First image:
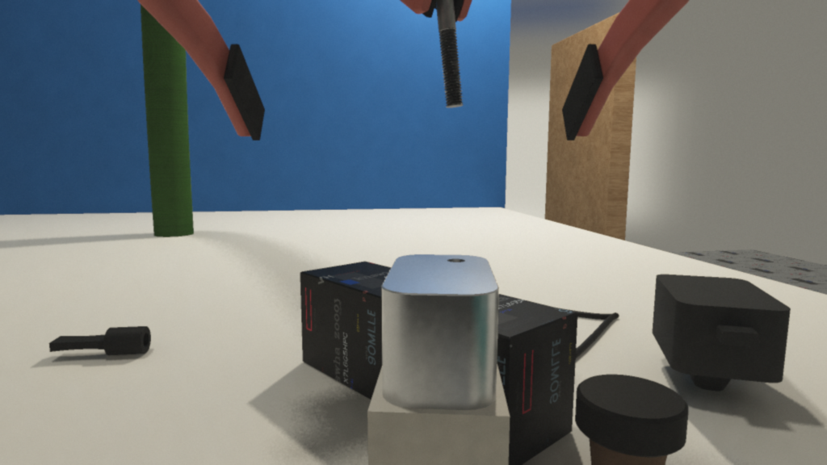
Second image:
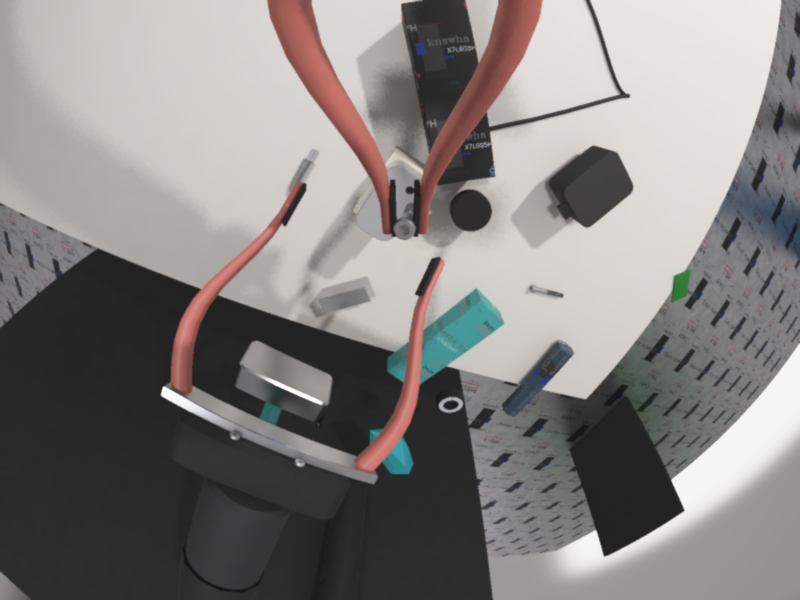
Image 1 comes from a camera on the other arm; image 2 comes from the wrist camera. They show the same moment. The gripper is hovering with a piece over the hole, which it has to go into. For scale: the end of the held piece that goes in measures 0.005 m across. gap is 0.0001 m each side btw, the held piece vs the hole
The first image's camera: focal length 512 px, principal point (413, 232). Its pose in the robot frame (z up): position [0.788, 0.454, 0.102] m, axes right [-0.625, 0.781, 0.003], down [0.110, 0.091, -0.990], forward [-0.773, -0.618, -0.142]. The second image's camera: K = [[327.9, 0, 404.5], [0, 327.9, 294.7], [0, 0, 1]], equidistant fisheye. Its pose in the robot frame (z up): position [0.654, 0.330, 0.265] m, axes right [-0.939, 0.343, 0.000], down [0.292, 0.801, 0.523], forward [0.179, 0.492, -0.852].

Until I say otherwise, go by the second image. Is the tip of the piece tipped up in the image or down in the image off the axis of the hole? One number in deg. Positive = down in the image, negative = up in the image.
4
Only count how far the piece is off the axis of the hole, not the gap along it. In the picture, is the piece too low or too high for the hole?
It's too high in the picture.
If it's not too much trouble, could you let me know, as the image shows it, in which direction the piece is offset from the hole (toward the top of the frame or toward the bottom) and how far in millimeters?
Toward the top of the frame, 1.9 mm
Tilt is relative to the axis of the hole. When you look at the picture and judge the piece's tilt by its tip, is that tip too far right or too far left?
The tip is too far right.
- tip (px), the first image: (454, 106)
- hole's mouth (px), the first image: (456, 260)
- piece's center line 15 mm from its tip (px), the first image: (449, 51)
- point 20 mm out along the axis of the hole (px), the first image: (457, 191)
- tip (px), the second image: (411, 207)
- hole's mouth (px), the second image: (409, 190)
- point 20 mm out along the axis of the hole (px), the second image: (410, 198)
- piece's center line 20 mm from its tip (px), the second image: (408, 217)
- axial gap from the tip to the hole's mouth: 43.6 mm
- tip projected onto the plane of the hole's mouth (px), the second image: (409, 187)
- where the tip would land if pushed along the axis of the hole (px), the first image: (452, 259)
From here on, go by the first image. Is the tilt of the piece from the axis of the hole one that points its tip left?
no
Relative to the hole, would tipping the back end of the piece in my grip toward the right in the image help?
Yes
